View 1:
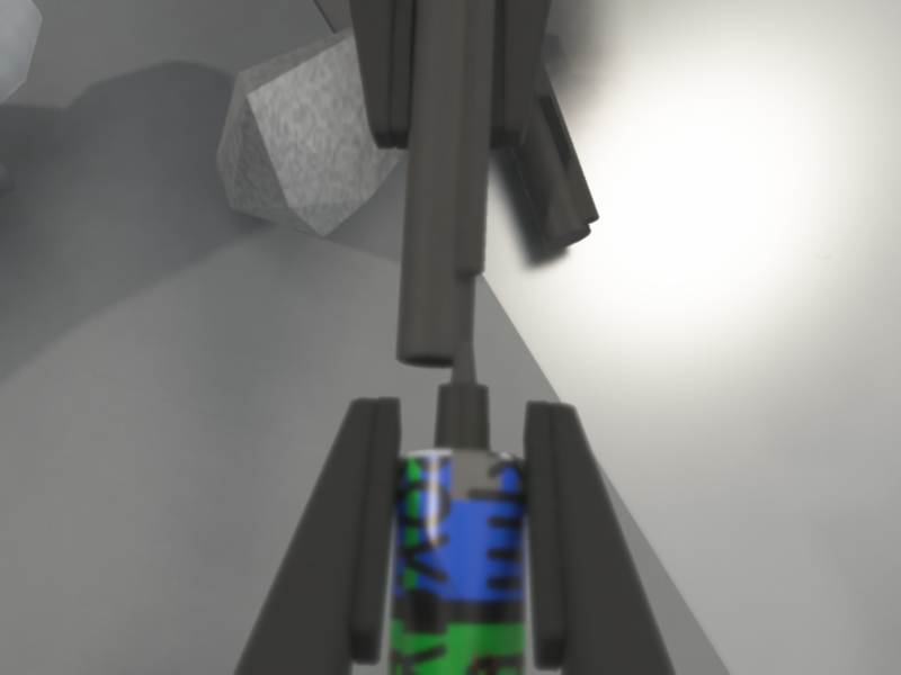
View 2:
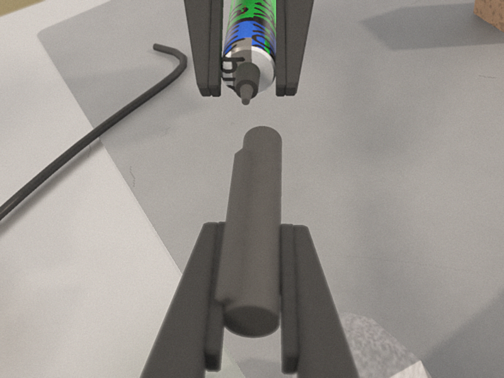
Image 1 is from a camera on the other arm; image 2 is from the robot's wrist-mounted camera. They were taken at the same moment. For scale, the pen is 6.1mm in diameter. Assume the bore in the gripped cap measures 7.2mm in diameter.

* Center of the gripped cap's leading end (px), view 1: (433, 362)
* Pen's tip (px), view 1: (464, 342)
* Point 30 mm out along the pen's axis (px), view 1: (470, 97)
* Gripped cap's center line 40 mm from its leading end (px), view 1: (448, 65)
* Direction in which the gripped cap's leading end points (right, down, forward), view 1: [-0.04, 0.98, -0.21]
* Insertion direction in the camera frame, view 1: [-0.03, 0.97, -0.25]
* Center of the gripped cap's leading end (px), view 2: (262, 141)
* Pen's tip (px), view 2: (245, 101)
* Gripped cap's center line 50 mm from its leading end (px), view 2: (251, 321)
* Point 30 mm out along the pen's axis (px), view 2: (238, 195)
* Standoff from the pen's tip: 0.3 mm
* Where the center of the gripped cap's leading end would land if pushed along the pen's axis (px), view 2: (262, 140)
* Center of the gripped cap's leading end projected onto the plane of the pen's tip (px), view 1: (433, 364)
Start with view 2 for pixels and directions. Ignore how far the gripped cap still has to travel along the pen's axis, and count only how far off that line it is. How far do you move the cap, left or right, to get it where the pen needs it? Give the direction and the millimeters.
4.5 mm left
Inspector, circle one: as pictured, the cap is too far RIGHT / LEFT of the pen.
Right
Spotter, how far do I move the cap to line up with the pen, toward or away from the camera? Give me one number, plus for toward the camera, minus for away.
+10.8 mm
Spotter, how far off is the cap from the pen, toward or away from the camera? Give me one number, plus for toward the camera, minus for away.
-10.8 mm
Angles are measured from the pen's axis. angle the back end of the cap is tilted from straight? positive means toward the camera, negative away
+2°
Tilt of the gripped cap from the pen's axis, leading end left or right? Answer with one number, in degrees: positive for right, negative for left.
+1
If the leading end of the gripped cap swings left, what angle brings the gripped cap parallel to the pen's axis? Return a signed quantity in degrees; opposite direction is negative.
+1
